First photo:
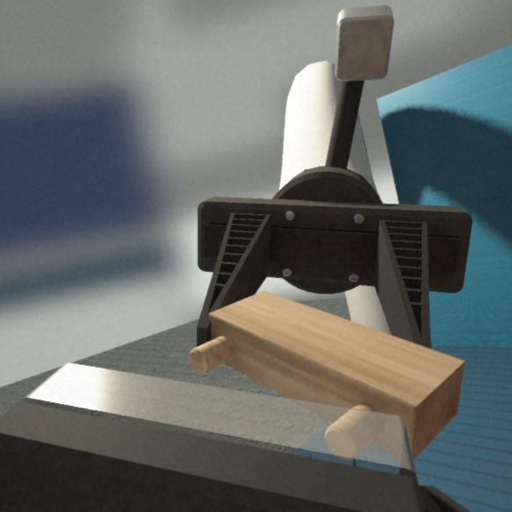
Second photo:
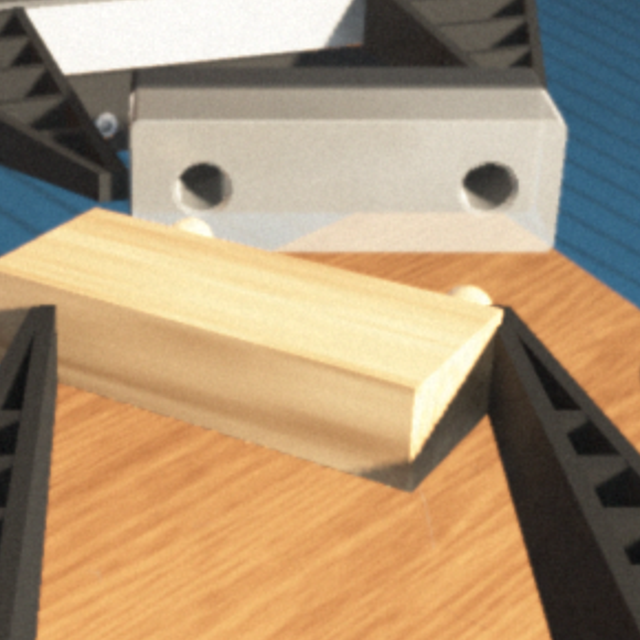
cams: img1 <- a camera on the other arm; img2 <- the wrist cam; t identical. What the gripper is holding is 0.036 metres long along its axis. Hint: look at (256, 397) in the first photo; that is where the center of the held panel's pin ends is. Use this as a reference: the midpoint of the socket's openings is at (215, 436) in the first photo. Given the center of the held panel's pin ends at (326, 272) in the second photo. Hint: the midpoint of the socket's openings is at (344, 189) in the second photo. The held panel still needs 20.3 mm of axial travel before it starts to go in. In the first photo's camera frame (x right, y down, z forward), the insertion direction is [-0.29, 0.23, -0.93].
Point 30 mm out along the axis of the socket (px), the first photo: (246, 361)
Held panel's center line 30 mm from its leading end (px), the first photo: (333, 350)
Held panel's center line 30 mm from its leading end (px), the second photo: (214, 353)
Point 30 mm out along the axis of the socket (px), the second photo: (368, 283)
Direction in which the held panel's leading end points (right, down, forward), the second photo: [0.53, -0.33, 0.78]
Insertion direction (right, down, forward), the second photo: [0.00, -0.45, 0.89]
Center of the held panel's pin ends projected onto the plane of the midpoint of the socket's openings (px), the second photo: (313, 209)
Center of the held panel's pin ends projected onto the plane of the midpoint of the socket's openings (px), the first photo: (238, 456)
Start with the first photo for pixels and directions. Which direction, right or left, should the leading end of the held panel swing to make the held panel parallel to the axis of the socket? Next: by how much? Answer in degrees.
Right, 29.9°
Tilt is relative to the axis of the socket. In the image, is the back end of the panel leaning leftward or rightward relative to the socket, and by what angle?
Rightward, 29.9°
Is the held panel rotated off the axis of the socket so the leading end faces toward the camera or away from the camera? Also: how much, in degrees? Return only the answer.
Away, 13.4°
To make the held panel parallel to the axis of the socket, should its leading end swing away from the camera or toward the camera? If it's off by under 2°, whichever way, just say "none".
Toward
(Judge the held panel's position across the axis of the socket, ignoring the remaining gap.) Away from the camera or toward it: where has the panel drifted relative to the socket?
Away from it
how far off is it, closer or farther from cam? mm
farther, 2.0 mm
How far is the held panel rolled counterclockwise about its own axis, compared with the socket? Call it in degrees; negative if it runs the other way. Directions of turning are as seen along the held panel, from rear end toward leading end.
0.0
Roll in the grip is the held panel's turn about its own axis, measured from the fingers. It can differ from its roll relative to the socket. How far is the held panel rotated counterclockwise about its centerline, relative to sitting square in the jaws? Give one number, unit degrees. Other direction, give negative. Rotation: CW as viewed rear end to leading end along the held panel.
-1.2
